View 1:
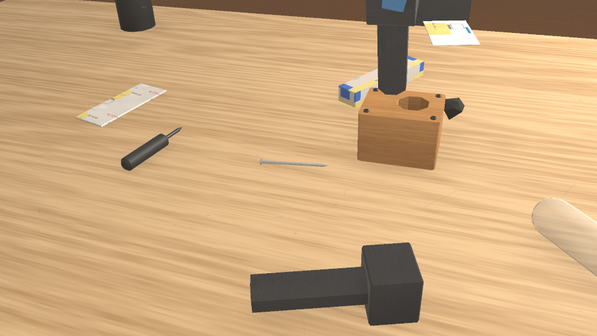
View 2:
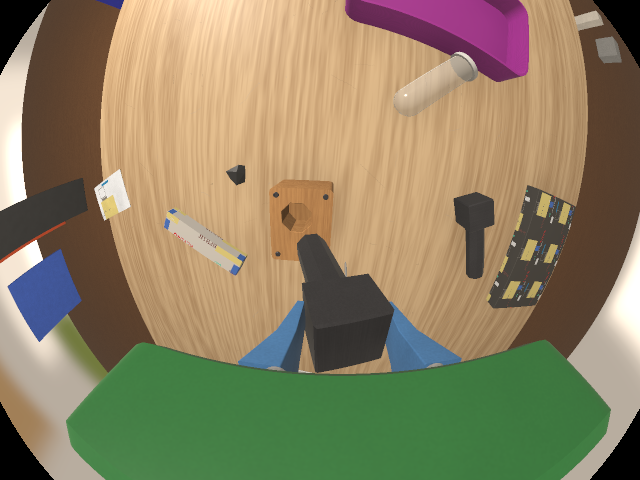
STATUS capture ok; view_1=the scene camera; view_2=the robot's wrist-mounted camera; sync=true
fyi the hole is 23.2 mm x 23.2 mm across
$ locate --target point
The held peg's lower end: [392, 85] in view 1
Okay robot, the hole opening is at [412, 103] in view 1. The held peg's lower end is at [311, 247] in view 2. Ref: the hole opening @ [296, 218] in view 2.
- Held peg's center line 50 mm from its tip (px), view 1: [393, 28]
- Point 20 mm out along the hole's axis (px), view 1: [415, 79]
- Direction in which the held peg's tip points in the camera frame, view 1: [0.12, 0.65, 0.75]
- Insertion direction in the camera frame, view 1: [0.04, 0.83, 0.55]
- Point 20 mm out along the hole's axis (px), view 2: [291, 227]
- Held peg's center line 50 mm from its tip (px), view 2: [328, 288]
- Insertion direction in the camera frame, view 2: [0.05, -0.40, 0.92]
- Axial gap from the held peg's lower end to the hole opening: 19.3 mm
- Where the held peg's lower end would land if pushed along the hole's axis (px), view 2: [313, 236]
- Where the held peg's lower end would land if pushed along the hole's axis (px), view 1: [391, 109]

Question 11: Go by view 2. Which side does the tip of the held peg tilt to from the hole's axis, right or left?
Left

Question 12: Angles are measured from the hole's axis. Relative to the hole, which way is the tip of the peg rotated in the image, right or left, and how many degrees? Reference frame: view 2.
Left, 15.2 degrees

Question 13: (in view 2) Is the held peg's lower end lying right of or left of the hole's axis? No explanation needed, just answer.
Right

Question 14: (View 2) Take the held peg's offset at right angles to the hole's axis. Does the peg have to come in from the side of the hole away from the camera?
Yes

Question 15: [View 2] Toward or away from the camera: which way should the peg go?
Toward the camera

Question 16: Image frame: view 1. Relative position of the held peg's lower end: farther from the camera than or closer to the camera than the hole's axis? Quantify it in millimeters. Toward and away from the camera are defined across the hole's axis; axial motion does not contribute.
Closer, 12.0 mm

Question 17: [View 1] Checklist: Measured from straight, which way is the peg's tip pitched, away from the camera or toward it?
The tip is pitched 15.8° away from the camera.
